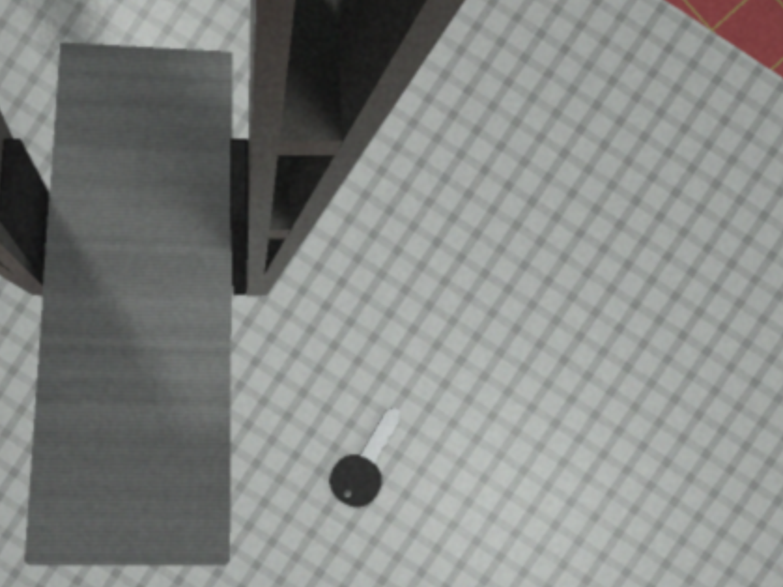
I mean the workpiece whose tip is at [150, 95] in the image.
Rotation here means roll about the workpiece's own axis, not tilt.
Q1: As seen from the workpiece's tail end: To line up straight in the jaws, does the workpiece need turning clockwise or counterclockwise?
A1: Counterclockwise
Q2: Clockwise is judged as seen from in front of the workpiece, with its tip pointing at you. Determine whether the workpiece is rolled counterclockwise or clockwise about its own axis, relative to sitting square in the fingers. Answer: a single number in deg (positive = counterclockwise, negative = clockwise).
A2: 4.7
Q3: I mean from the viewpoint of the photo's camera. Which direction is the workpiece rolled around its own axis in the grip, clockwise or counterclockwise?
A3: Clockwise
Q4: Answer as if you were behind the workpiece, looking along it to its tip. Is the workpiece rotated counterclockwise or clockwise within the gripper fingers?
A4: Clockwise
